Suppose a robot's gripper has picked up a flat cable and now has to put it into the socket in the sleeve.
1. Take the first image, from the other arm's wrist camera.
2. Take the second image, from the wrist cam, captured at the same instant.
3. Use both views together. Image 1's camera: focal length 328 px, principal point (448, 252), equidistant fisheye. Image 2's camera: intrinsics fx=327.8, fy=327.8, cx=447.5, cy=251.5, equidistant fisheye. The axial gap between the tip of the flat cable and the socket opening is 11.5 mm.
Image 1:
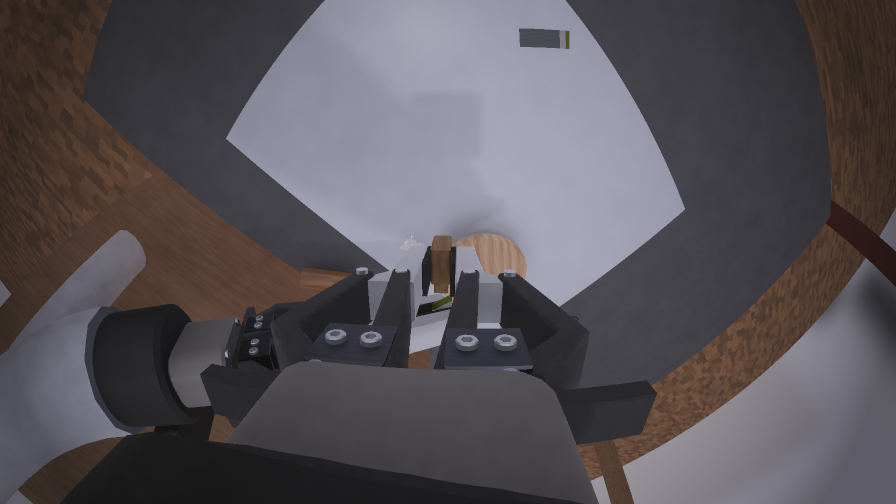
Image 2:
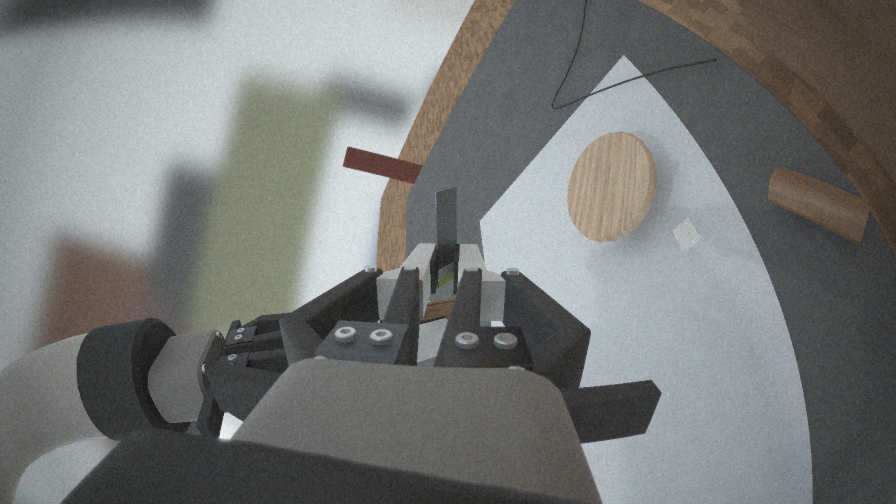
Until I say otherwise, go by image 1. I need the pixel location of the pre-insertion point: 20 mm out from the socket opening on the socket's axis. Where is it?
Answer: (442, 315)
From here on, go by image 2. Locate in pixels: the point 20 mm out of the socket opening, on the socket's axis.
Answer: (438, 268)
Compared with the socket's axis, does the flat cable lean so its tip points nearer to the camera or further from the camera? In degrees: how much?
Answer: further, 4°
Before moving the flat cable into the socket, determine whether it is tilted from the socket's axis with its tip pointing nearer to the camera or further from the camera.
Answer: further
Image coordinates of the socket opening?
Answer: (438, 303)
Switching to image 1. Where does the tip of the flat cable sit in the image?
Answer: (442, 298)
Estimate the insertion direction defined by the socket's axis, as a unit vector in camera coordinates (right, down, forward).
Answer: [0.00, -0.95, -0.30]
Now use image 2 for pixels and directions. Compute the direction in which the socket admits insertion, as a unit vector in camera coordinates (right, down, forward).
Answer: [0.00, 0.96, 0.27]
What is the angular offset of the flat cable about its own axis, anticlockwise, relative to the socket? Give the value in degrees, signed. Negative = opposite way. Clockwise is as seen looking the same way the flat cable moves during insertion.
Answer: 34
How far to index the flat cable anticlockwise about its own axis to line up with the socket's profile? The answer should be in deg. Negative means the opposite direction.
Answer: -34
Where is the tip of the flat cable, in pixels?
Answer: (447, 281)
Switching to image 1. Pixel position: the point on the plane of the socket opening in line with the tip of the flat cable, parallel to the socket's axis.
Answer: (442, 280)
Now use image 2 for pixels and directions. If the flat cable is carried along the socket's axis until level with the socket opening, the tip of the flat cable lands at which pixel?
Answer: (447, 301)
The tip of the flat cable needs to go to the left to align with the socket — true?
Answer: yes
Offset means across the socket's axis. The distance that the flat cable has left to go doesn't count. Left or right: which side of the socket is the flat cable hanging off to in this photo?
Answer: right
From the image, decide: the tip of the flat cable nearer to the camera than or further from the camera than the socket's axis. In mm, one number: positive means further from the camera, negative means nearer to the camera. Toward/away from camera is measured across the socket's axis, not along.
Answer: 2.3
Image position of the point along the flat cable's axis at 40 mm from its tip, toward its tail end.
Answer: (446, 208)
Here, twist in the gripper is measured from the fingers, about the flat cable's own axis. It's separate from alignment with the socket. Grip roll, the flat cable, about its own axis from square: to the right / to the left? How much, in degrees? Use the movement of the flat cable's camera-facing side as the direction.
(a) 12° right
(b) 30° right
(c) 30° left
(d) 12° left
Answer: c
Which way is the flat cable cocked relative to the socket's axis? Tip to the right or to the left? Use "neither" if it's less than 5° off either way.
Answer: neither
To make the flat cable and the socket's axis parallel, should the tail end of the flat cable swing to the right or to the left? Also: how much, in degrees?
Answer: right, 1°
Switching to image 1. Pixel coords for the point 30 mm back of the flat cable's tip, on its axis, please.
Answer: (439, 343)
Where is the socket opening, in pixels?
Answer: (441, 283)
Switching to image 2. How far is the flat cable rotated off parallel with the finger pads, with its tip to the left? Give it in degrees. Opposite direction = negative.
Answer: -1
